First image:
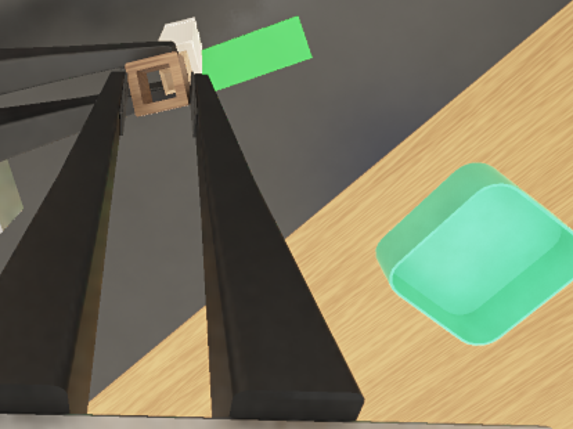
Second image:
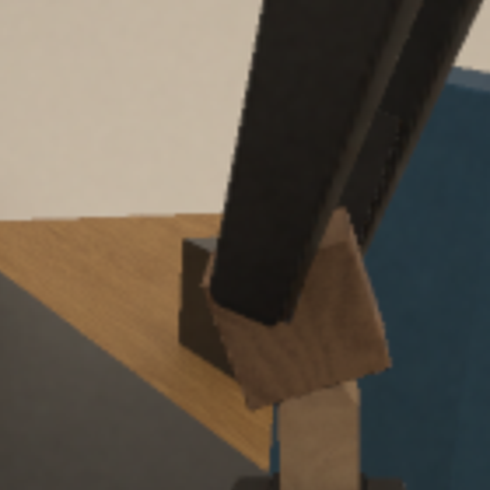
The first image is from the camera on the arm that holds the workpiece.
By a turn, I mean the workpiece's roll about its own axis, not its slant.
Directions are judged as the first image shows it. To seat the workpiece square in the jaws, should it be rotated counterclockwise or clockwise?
clockwise
